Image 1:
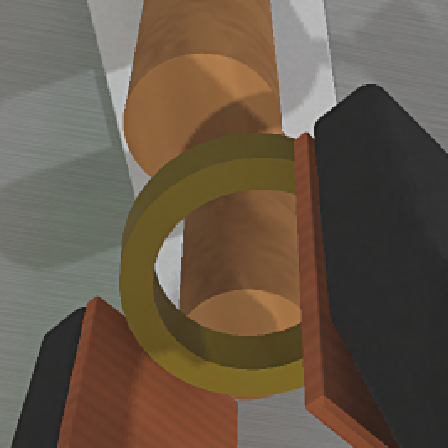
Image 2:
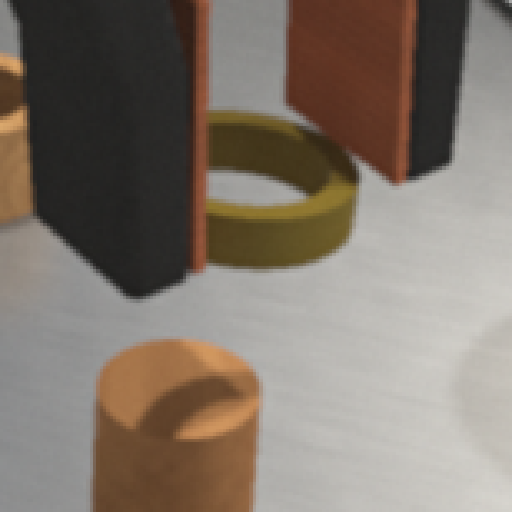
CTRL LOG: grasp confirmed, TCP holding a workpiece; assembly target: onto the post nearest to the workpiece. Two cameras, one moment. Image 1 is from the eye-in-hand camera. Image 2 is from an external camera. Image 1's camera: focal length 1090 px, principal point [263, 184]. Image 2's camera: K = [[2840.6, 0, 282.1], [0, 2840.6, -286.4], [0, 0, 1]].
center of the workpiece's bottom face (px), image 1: [252, 252]
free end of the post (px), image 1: [202, 126]
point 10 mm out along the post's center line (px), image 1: [201, 163]
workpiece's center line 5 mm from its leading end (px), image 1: [255, 274]
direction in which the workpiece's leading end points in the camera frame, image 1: [-0.08, -0.42, 0.90]
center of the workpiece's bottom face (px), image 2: [236, 212]
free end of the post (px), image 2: [179, 387]
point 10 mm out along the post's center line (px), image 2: [182, 322]
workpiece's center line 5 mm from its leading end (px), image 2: [241, 176]
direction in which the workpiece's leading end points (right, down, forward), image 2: [-0.12, 0.95, 0.30]
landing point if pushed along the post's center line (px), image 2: [224, 399]
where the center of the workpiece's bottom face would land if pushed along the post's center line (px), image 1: [247, 135]
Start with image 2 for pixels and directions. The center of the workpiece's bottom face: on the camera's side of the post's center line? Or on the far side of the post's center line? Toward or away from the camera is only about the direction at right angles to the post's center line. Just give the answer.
camera's side
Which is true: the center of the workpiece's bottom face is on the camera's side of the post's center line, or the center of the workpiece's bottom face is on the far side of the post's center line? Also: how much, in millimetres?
camera's side, 2 mm
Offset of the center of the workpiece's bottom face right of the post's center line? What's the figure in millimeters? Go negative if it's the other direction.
6
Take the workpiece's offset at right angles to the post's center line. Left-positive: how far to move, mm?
6 mm
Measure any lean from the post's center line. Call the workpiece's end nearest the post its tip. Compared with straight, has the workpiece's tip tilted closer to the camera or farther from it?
Closer to the camera.
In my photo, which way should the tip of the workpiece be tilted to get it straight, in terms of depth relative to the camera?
Away from the camera
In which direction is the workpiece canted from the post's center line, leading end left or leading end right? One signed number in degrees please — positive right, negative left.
-3
